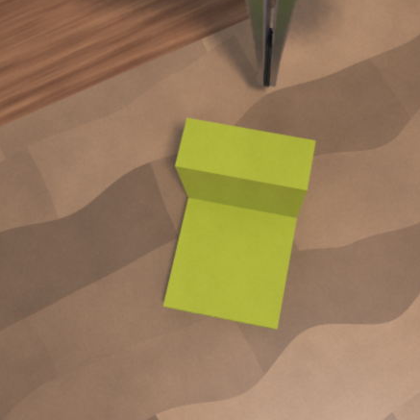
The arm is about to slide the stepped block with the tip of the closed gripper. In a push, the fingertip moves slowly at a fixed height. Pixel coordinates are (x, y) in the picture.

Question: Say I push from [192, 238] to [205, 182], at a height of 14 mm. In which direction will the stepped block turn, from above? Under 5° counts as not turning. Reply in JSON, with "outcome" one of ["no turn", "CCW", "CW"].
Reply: {"outcome": "CW"}
